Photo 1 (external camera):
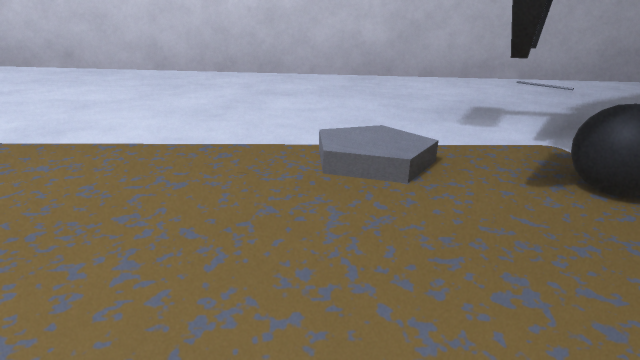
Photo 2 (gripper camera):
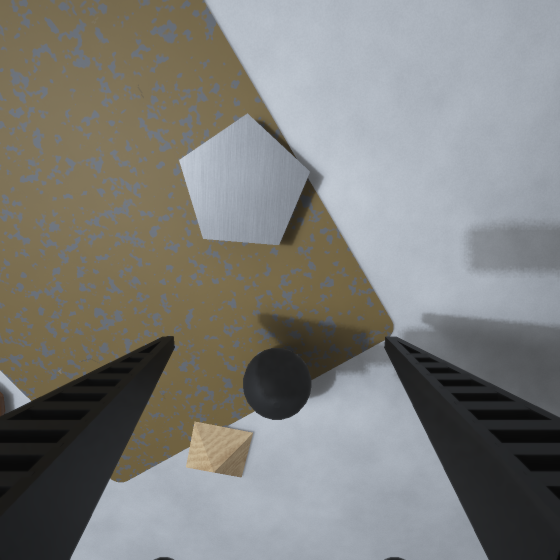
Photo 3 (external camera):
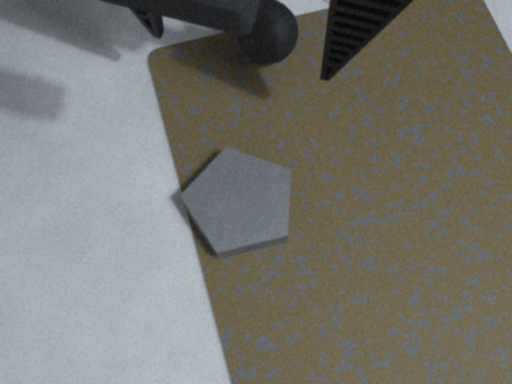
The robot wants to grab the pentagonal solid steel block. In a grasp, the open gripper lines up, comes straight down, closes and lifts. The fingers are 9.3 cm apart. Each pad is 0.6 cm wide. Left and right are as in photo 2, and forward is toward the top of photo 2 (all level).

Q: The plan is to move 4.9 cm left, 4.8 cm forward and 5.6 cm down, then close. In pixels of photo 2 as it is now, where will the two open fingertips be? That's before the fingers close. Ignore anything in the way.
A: [111, 218] and [275, 218]

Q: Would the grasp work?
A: No.

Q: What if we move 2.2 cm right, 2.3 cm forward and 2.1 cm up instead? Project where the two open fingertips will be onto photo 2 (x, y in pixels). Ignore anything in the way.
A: [210, 312] and [469, 312]

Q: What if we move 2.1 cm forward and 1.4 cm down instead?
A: [179, 285] and [379, 286]

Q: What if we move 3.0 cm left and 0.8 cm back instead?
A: [109, 357] and [316, 357]

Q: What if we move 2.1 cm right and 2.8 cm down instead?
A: [231, 316] and [408, 316]

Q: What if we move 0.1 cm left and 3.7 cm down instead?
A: [192, 310] and [361, 310]

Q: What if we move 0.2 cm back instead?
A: [174, 346] and [384, 346]

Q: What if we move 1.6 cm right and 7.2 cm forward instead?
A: [199, 170] and [445, 170]

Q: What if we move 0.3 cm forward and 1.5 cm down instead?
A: [183, 321] and [375, 321]
